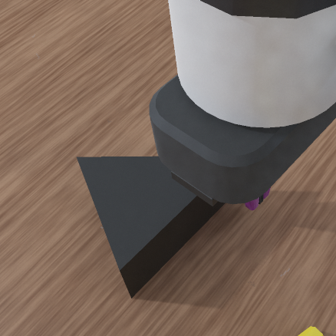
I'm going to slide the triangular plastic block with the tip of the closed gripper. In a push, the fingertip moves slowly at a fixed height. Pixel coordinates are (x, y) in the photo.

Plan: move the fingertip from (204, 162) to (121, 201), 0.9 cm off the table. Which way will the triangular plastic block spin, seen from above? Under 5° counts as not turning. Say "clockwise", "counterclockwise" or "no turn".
counterclockwise
